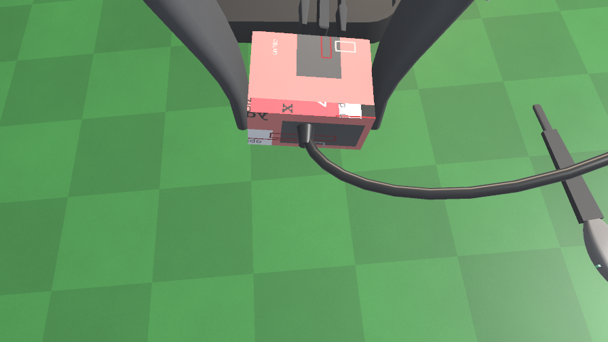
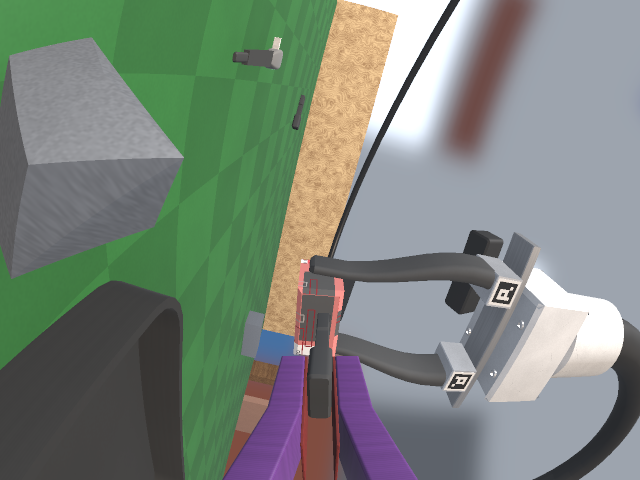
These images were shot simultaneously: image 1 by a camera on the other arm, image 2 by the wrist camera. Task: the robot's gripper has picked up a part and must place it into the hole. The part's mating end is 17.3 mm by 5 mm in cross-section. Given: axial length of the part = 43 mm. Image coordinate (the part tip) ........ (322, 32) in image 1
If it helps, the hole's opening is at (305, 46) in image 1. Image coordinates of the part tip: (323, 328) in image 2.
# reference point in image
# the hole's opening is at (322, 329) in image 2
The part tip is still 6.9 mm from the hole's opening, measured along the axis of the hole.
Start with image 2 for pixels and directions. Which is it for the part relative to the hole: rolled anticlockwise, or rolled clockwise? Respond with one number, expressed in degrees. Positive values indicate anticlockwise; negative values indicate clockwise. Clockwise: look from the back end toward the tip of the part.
5.2
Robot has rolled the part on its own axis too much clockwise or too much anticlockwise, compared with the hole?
anticlockwise
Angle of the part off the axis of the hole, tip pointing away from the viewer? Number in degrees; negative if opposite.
2.2
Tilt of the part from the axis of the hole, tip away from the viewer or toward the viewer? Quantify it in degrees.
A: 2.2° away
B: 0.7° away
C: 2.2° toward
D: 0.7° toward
A
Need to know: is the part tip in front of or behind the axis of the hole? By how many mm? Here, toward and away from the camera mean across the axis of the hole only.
In front, 6 mm
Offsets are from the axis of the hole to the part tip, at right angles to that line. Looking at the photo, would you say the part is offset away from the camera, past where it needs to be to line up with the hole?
No
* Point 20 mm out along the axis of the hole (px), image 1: (305, 2)
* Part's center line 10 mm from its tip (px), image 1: (322, 11)
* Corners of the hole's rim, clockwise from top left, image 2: (317, 313), (330, 313), (326, 345), (314, 344)
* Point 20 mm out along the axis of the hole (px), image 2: (322, 358)
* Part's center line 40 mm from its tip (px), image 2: (319, 393)
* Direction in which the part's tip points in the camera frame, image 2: [0.04, -0.32, 0.95]
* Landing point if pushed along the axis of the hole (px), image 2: (323, 319)
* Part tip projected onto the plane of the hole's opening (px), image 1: (322, 48)
